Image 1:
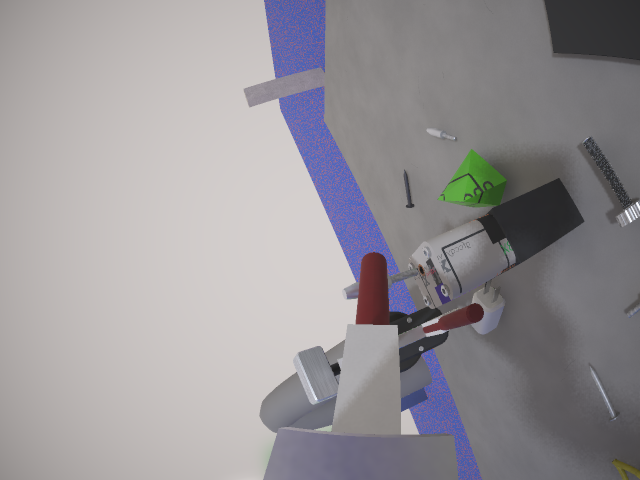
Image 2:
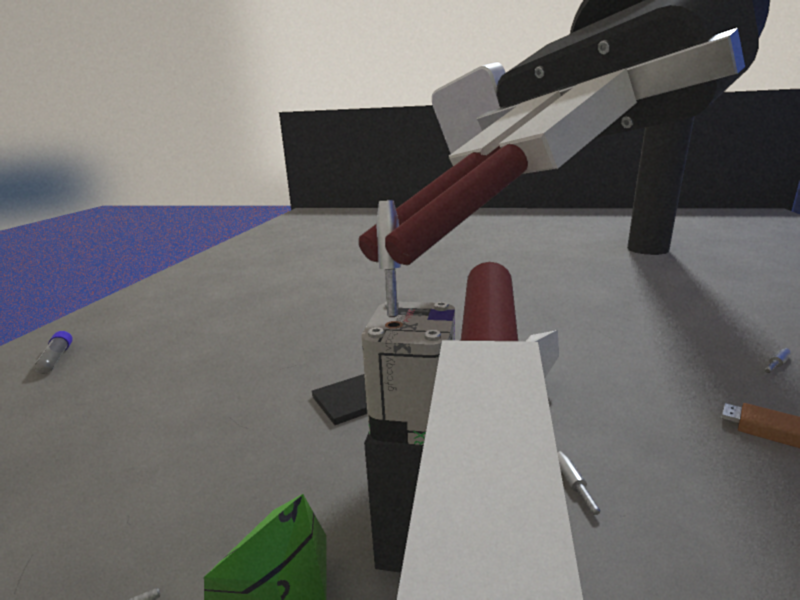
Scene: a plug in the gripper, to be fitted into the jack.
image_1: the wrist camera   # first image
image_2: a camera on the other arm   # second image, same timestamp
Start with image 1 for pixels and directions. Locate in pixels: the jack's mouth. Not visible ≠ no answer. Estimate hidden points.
(421, 270)
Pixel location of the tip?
(416, 271)
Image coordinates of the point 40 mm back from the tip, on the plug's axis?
(347, 293)
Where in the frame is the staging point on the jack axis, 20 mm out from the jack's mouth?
(388, 284)
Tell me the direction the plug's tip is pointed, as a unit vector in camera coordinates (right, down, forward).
[0.93, -0.22, 0.29]
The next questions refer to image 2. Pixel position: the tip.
(392, 316)
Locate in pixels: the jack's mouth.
(393, 324)
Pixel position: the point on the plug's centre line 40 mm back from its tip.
(386, 205)
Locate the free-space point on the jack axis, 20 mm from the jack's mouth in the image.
(391, 273)
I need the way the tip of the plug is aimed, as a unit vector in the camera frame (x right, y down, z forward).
[0.05, 0.98, 0.17]
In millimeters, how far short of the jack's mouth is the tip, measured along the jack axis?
3 mm
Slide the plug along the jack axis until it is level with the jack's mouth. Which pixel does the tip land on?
(393, 324)
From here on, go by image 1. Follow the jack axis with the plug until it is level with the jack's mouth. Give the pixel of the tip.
(421, 269)
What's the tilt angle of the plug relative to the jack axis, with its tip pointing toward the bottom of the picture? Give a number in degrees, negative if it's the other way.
4
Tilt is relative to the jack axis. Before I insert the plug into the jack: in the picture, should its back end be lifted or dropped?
Dropped
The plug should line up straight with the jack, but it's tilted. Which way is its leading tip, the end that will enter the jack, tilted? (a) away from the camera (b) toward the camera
a
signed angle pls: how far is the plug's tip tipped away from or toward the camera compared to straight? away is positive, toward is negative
+11°
